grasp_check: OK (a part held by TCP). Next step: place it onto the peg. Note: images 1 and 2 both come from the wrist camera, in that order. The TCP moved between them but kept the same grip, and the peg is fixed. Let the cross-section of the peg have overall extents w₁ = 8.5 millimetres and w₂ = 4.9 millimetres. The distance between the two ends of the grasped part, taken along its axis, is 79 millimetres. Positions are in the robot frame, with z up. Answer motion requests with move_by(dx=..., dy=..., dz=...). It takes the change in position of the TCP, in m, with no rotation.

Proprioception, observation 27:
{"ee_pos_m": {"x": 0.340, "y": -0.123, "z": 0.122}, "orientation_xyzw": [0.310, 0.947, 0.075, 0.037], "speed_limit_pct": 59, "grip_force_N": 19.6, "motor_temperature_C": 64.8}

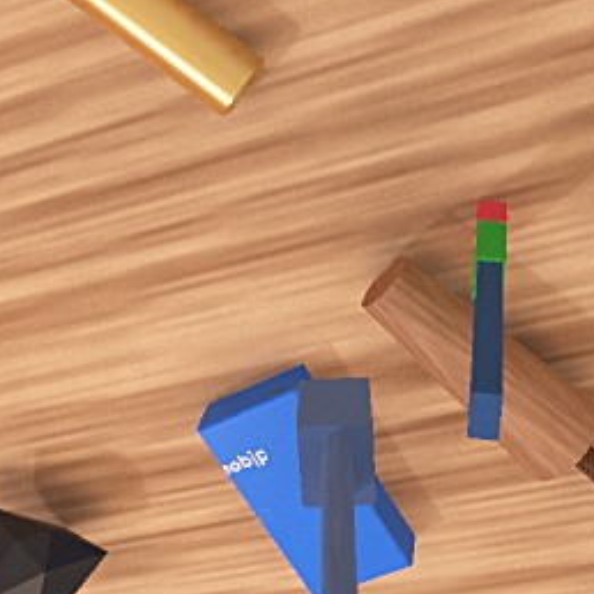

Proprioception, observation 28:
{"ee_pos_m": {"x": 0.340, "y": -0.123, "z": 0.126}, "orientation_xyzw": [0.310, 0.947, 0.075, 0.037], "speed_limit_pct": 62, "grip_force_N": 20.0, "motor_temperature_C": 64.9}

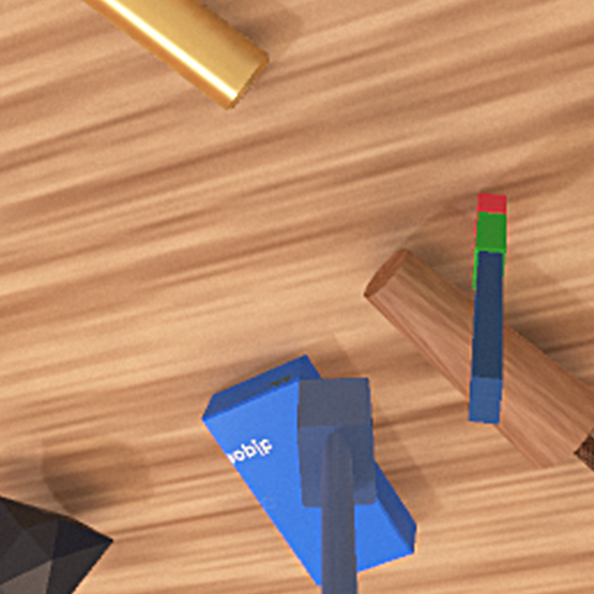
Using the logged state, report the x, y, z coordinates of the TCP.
{"x": 0.340, "y": -0.123, "z": 0.126}
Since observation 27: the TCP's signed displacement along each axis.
{"x": 0.000, "y": 0.000, "z": 0.004}
